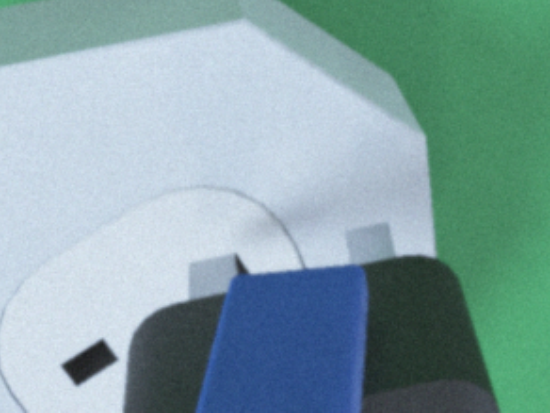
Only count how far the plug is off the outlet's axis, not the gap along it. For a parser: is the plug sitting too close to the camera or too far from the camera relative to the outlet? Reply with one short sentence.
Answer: It is too close to the camera.
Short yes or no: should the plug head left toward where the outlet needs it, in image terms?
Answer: Yes
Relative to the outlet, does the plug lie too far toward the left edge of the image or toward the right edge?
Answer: It lies too far toward the right edge.
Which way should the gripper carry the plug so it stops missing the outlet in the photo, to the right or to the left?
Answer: It should carry it to the left.
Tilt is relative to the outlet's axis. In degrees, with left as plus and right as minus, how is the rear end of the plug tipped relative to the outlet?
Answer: +7°
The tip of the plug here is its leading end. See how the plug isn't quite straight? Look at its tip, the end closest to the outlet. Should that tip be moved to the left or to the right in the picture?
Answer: Left
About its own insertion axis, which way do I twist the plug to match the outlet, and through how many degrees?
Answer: Counterclockwise, through 20 degrees.
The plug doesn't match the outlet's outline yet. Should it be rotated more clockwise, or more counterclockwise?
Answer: It should be rotated more counterclockwise.
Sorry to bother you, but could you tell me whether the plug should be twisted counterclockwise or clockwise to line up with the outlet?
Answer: Counterclockwise
